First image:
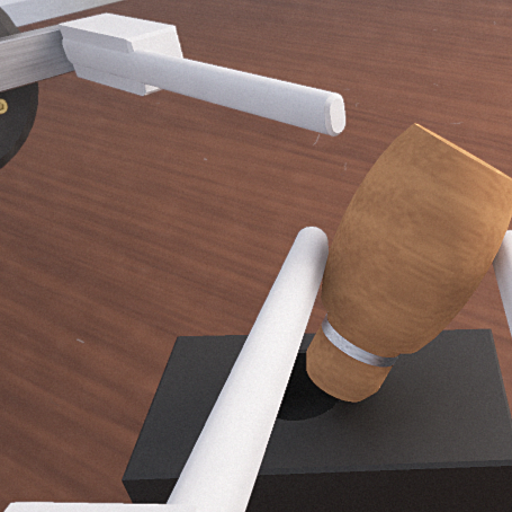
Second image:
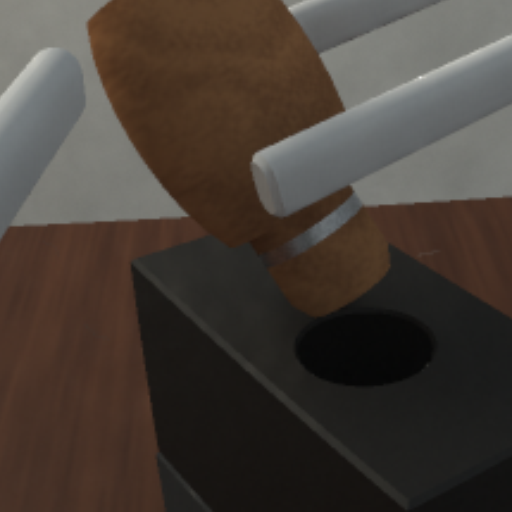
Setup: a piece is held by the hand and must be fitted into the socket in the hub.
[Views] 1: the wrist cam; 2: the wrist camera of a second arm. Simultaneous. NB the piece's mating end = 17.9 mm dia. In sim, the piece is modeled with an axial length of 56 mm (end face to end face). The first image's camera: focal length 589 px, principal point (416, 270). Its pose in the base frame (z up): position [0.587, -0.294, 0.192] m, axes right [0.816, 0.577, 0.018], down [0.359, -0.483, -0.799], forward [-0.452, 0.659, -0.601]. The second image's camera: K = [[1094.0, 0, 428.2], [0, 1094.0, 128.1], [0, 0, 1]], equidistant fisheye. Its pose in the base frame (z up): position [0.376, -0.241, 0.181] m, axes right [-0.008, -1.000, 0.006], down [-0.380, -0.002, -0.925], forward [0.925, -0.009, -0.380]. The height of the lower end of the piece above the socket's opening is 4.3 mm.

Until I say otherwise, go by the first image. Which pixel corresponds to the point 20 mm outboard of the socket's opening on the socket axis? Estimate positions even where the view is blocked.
(291, 316)

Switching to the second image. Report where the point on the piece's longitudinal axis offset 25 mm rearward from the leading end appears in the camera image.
(262, 155)

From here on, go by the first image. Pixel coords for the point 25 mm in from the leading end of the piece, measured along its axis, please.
(391, 285)

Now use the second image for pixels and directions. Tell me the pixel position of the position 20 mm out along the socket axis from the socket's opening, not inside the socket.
(362, 227)

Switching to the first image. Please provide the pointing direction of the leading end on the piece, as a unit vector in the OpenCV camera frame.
[-0.49, 0.84, 0.24]

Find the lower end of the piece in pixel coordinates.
(337, 380)

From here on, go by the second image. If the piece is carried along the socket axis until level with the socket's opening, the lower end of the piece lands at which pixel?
(351, 313)

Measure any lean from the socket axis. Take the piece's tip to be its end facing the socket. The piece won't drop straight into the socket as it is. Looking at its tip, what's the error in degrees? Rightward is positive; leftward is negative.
+31.2°

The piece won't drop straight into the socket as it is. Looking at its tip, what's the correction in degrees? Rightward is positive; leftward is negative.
-31.2°

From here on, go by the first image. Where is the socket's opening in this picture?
(300, 382)

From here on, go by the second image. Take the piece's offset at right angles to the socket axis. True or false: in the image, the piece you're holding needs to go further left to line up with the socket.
False

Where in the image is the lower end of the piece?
(350, 289)

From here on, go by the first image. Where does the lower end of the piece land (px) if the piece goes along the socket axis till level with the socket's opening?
(338, 393)

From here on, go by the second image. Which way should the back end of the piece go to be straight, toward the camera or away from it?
Toward the camera, by 16.1°.

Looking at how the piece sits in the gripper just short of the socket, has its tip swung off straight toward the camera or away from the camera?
Its tip has swung 16.1° toward the camera.

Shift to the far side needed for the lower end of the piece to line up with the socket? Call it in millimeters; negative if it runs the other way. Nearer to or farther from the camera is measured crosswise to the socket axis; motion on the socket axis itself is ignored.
-9.1

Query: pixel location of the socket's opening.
(365, 345)
